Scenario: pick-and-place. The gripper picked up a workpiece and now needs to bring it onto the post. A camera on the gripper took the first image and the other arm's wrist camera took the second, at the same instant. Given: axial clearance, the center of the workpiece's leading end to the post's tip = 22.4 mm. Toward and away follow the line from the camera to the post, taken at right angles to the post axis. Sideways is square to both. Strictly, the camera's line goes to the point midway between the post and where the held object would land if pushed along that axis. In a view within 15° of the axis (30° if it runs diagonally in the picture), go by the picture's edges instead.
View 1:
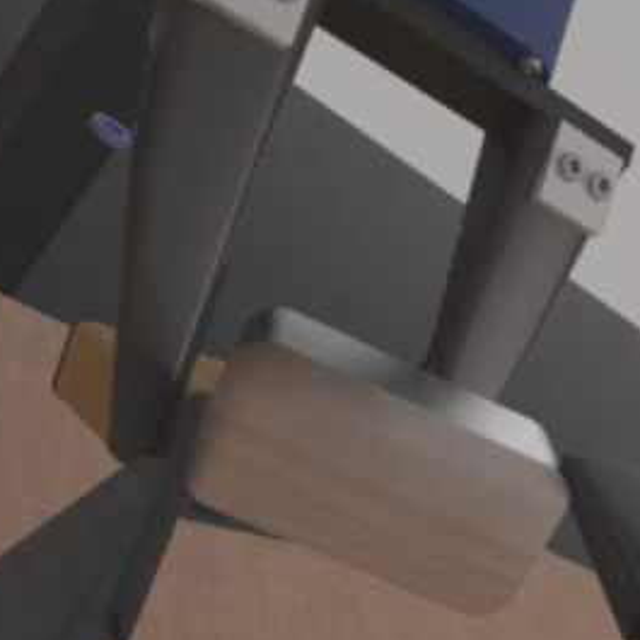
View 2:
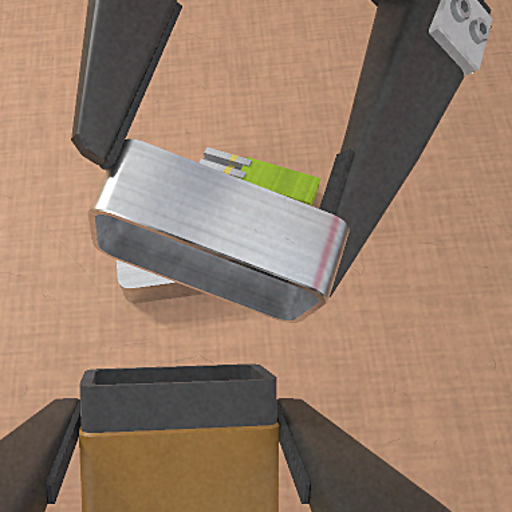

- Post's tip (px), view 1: (306,486)
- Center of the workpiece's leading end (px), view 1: (375,437)
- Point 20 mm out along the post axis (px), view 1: (363,525)
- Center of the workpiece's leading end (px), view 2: (201,272)
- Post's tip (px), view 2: (176,374)
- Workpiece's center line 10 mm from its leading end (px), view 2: (218,227)
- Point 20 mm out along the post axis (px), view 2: (175,283)
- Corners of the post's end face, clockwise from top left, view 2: (85,369), (258,363), (280,379), (78,386)
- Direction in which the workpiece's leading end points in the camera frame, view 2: [-0.34, 0.91, -0.23]
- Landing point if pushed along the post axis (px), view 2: (202,386)
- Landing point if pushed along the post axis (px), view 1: (309,405)

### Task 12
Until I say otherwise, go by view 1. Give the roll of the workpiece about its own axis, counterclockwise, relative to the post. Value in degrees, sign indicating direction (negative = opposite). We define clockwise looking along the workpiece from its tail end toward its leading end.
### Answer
-3

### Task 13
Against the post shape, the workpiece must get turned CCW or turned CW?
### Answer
CCW

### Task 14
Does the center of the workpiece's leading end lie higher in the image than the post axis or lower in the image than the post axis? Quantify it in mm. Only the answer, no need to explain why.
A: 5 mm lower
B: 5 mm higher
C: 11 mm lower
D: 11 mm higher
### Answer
D

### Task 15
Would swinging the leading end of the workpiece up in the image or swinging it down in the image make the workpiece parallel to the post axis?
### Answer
Down

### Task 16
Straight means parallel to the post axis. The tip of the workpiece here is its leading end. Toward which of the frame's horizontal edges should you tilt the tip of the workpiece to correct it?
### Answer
Toward the bottom edge

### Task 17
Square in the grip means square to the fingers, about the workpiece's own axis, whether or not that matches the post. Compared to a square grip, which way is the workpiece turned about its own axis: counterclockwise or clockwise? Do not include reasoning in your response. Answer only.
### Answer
Clockwise

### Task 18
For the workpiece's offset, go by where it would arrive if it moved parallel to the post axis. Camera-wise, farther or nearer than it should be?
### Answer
Nearer

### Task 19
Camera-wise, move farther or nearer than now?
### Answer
Farther

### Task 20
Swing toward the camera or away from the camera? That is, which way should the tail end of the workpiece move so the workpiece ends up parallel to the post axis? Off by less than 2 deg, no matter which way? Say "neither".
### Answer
Away

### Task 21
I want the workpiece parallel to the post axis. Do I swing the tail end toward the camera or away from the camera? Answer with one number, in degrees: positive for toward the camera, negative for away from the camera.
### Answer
-19
